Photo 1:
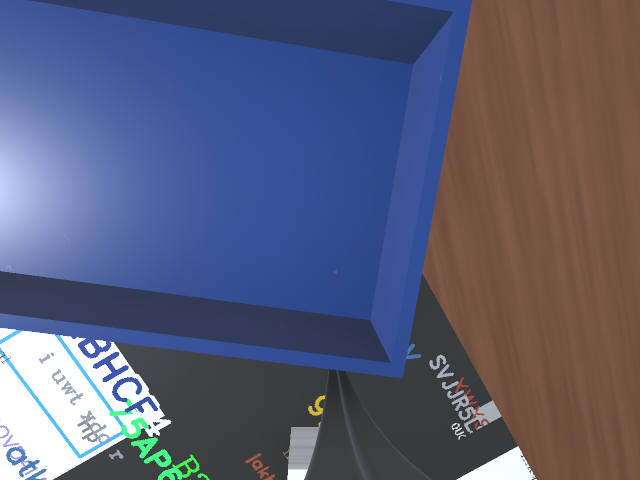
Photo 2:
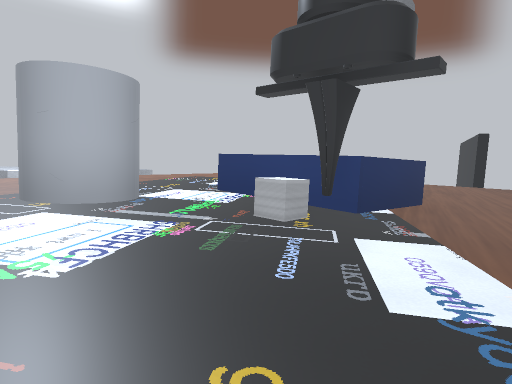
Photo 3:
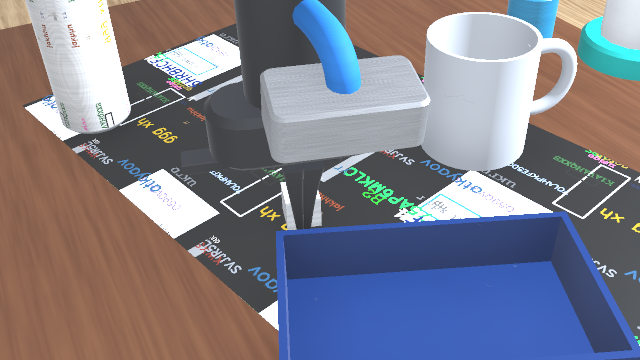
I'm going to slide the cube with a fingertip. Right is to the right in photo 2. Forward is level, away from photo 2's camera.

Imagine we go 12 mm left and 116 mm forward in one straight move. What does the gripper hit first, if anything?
The tray
